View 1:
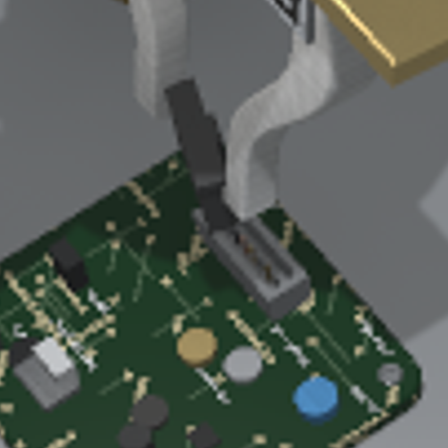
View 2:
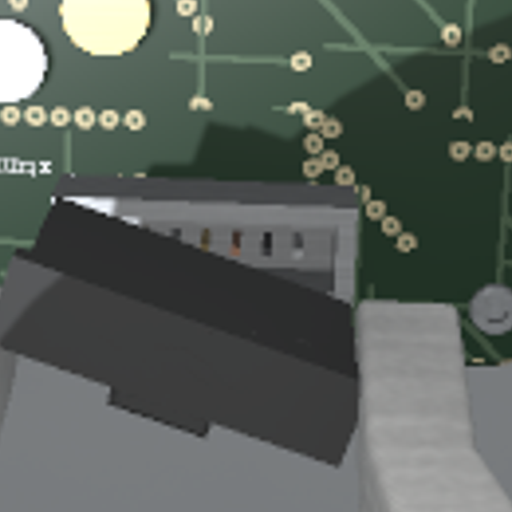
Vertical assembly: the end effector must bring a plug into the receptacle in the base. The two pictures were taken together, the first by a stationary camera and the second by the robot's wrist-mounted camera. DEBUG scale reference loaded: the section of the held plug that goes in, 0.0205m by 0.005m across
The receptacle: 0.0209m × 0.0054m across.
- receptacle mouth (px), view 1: (250, 243)
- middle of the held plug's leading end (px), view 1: (207, 183)
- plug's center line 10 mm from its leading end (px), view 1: (200, 153)
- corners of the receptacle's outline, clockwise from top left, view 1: (204, 213), (229, 197), (296, 274), (270, 290)
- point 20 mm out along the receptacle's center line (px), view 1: (236, 185)
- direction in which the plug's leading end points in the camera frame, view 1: [-0.06, 0.54, 0.84]
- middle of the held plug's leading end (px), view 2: (192, 282)
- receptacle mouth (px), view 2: (203, 255)
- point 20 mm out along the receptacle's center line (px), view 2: (191, 332)
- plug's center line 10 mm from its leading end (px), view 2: (184, 328)
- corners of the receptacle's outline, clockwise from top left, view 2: (70, 216), (337, 227), (333, 293), (70, 282)
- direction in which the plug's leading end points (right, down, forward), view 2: [-0.02, -0.31, 0.95]
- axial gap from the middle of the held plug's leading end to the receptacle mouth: 25.3 mm
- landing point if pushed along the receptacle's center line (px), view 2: (207, 192)
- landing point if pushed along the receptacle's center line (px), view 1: (225, 258)

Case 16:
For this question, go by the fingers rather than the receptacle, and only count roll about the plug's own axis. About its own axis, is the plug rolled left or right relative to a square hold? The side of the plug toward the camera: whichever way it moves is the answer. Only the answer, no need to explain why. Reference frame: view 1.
left

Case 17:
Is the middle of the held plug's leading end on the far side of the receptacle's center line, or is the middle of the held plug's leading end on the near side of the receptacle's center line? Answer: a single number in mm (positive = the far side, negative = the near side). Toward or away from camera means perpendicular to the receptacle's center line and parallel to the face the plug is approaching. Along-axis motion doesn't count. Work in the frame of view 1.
-1.9

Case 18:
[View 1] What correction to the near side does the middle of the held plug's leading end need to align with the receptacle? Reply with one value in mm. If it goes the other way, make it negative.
-1.9

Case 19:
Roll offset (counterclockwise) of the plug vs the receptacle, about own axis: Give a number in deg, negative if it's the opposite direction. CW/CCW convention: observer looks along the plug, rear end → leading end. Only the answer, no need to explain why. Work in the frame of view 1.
-18.5

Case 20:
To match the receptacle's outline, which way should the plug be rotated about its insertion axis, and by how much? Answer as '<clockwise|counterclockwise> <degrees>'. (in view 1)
counterclockwise 18.5

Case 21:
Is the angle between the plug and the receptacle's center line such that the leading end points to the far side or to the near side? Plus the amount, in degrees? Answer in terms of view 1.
0.0 deg

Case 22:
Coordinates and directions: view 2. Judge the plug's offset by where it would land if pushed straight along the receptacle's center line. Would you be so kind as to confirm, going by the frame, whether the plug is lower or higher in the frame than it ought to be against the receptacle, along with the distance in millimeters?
Higher, 5.1 mm
